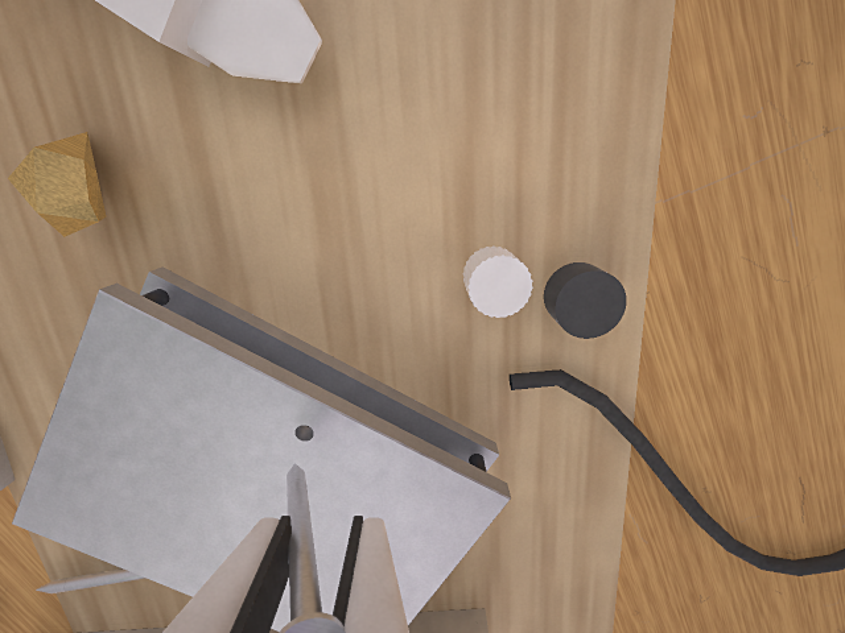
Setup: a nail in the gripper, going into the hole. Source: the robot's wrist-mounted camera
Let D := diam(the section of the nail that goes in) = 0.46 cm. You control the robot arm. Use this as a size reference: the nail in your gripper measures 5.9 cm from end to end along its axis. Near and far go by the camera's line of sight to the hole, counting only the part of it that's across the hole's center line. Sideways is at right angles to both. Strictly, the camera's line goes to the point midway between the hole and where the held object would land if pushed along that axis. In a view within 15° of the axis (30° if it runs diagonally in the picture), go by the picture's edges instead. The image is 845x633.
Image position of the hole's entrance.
(304, 433)
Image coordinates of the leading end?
(295, 465)
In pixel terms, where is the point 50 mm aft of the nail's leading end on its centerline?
(305, 603)
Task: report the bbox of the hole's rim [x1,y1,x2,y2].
[294, 425, 313, 441]
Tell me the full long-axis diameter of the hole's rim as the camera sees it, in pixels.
19 px
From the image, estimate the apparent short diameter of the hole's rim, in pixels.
16 px
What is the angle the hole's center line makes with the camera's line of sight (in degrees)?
36°
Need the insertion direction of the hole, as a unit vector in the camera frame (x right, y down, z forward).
[0.00, -0.31, 0.95]
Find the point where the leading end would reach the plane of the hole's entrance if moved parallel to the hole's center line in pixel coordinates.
(300, 453)
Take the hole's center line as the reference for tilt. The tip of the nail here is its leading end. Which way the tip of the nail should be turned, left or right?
It should be turned to the right.
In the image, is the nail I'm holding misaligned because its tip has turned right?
No
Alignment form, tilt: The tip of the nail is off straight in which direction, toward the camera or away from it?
The tip is off straight by 19° away from the camera.
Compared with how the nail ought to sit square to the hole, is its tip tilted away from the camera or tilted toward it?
Away from the camera
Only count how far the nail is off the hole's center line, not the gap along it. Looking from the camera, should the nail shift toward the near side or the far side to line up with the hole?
Near side
